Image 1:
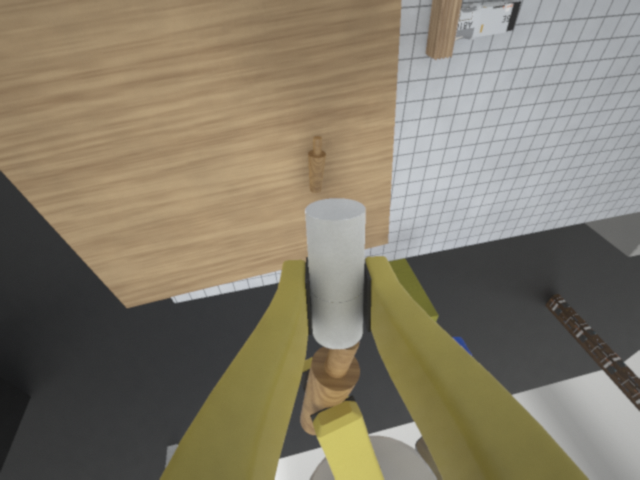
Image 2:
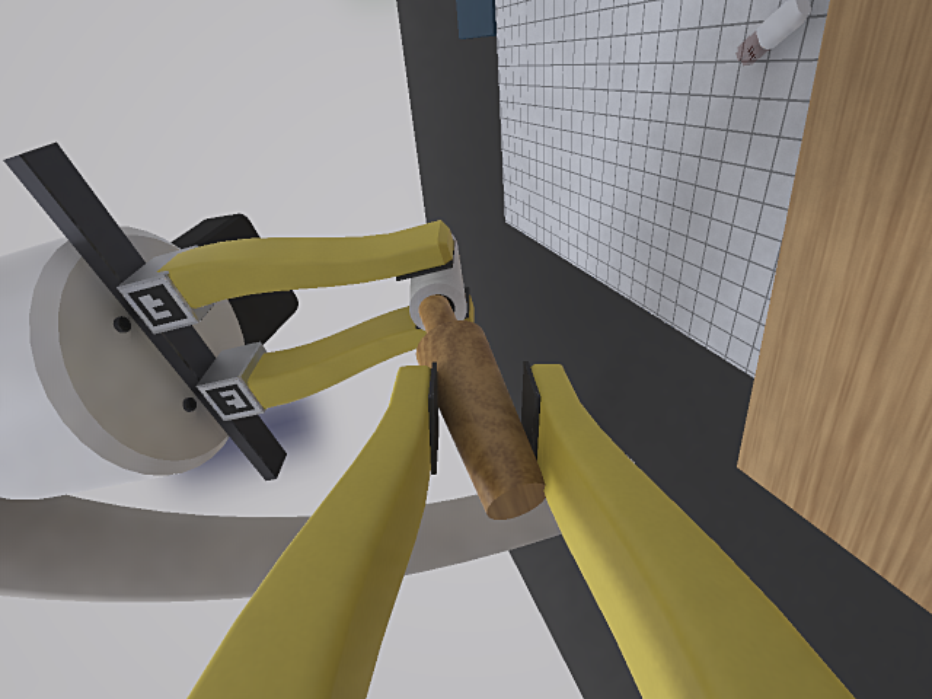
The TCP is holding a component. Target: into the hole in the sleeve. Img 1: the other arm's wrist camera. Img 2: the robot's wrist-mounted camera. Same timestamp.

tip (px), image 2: [433, 306]
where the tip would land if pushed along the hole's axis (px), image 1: [347, 331]
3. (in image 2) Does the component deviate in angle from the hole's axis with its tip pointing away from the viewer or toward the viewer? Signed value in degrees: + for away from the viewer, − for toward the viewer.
-10
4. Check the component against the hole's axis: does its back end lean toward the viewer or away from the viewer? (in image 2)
away
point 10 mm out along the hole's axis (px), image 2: [439, 328]
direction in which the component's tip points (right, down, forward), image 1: [0.19, -0.78, -0.60]
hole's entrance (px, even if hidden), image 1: [337, 330]
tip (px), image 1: [347, 339]
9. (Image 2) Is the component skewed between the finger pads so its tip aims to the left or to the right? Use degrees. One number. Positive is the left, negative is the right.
17
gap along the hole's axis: 3.4 mm
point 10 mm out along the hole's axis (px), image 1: [338, 353]
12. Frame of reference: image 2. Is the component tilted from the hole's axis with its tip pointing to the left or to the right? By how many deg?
left, 14°
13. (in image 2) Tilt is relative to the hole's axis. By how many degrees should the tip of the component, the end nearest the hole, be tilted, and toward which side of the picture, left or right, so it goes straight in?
14° to the right
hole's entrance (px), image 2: [438, 309]
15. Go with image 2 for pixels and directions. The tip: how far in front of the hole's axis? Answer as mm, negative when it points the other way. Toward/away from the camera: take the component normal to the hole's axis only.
2.8
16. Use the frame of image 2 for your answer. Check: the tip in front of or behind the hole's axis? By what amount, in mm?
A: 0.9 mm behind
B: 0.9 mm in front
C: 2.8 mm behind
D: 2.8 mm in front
D
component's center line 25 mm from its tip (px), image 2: [461, 371]
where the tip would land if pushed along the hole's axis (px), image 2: [433, 300]
